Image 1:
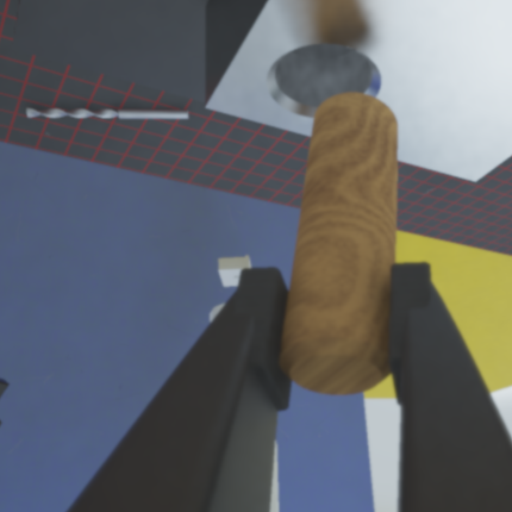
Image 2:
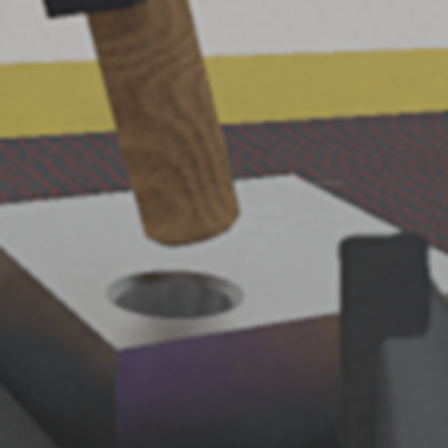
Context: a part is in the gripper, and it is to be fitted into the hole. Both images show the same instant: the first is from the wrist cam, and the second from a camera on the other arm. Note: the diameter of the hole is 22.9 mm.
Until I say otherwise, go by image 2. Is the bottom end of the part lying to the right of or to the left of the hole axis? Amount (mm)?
3 mm right
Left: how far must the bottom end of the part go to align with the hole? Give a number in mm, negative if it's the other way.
3
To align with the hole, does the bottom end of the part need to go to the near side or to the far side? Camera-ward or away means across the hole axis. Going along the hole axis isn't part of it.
near side
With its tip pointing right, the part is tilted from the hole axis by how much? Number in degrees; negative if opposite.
16
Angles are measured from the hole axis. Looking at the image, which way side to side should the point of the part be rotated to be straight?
Left
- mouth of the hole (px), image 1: [325, 84]
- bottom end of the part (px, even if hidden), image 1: [356, 120]
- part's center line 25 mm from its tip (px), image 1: [350, 201]
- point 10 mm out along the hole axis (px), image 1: [328, 119]
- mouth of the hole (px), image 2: [175, 293]
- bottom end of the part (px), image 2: [195, 232]
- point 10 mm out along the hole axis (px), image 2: [177, 244]
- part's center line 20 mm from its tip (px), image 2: [170, 135]
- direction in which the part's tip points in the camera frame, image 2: [0.20, 0.92, 0.33]
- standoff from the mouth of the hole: 11 mm
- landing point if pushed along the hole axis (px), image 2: [193, 284]
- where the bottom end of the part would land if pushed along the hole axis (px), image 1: [352, 83]
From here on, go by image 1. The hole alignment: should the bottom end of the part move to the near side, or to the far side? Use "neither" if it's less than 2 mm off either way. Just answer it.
neither
